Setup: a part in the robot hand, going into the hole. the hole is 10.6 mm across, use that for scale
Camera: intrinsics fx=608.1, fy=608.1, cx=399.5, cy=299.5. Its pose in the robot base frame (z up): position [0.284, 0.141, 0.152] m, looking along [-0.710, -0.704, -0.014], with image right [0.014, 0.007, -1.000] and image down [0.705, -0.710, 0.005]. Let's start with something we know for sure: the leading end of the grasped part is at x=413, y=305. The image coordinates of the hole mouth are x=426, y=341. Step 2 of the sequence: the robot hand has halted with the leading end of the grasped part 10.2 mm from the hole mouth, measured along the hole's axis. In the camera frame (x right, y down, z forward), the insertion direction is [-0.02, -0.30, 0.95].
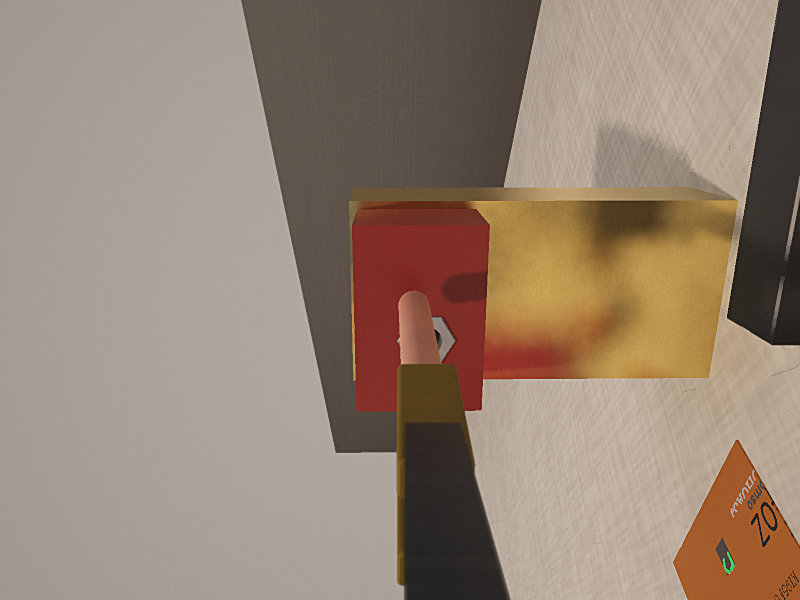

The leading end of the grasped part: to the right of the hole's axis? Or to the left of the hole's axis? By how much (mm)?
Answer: 2.5 mm left
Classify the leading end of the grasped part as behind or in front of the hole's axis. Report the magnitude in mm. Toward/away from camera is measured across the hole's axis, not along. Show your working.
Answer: Tip at x=413, y=305, hole at x=426, y=341
Gap along the axis ≈ 10.2 mm
Pushed straight in, it lands at x=412, y=295
Its miss has a component of 47.2 px toward the viewer
Scale that way ≈ 2.81 px/mm
Offset = 47.2 / 2.81 = 16.8 mm
Answer: 16.8 mm in front
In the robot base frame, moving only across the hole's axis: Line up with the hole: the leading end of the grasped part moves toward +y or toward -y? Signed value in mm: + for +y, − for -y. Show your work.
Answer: Move to the right ≈ 2.5 mm, along [-0.06, 0.12, -0.99]
Move away from the viewer ≈ 16.8 mm, along [0.45, -0.88, -0.14]
y: 2.5 × 0.12 + 16.8 × -0.88 = -14.5 mm
Answer: -14.5
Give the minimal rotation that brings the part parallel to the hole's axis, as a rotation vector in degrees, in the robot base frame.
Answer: [0, 0, 0]
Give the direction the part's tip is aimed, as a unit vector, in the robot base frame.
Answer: [-0.89, -0.46, 0.00]
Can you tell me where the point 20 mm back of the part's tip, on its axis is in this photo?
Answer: x=416, y=327
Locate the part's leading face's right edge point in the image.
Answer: x=429, y=303
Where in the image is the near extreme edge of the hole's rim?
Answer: x=424, y=327
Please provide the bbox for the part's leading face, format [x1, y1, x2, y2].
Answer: [398, 290, 429, 319]
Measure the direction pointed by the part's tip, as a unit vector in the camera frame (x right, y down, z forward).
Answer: [-0.02, -0.30, 0.95]
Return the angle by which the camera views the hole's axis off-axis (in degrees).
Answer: 22
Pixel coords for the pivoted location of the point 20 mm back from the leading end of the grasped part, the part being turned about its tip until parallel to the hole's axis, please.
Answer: x=416, y=327
